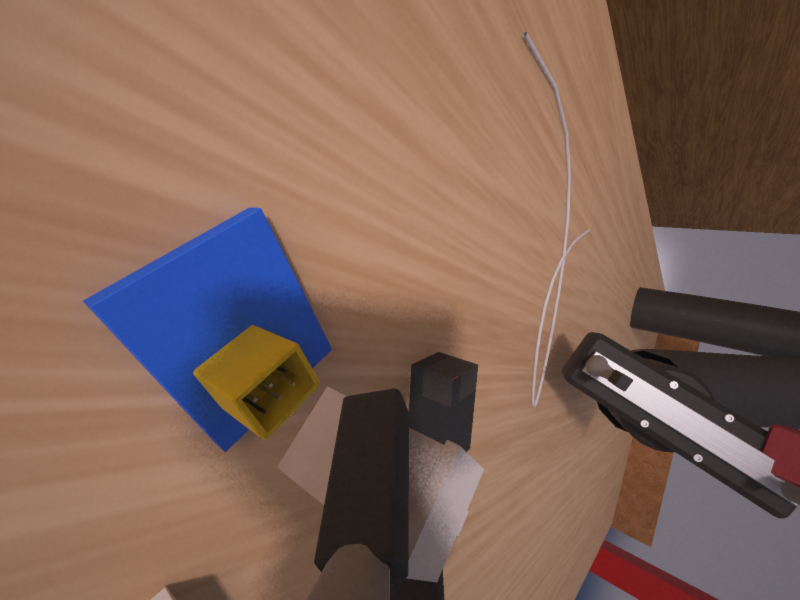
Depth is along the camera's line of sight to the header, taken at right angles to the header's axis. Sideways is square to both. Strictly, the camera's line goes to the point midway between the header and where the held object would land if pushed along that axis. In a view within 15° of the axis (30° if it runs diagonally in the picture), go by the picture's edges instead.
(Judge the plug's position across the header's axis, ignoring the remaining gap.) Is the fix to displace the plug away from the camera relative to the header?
Yes
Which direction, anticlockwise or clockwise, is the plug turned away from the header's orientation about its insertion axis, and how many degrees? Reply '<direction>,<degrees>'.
anticlockwise,17
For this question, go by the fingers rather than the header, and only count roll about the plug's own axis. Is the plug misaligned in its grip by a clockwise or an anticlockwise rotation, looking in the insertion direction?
Anticlockwise
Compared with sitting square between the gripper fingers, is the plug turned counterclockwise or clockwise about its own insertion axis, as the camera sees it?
Counterclockwise
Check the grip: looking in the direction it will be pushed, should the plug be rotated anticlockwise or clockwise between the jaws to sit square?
It should be rotated clockwise between the jaws.
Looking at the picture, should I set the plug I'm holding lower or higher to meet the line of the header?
higher
